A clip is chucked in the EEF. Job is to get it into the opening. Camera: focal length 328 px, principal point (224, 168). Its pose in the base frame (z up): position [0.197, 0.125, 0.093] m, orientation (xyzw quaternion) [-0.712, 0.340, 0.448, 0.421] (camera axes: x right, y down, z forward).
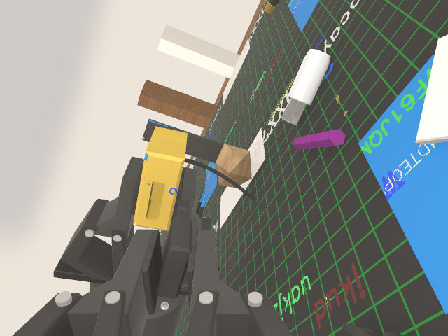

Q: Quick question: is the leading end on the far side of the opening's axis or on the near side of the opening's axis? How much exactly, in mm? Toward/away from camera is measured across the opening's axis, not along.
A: far side, 3.1 mm
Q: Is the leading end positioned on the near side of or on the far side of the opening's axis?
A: far side
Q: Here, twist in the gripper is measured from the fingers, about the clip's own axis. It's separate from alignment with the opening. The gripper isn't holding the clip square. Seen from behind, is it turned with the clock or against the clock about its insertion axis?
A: It's turned with the clock.
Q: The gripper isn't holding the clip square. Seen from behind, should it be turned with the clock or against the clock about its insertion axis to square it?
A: It should be turned against the clock.
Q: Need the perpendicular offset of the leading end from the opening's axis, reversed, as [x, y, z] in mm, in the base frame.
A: [0.9, 0.5, 13.2]
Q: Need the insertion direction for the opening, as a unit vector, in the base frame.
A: [0.00, 1.00, -0.04]
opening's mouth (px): (155, 201)
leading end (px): (179, 216)
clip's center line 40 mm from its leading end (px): (173, 272)
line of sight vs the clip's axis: 32.3 deg
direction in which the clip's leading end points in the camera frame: [-0.07, -0.40, 0.91]
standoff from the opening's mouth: 5.4 mm
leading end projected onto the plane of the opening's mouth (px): (179, 210)
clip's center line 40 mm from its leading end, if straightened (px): (173, 272)
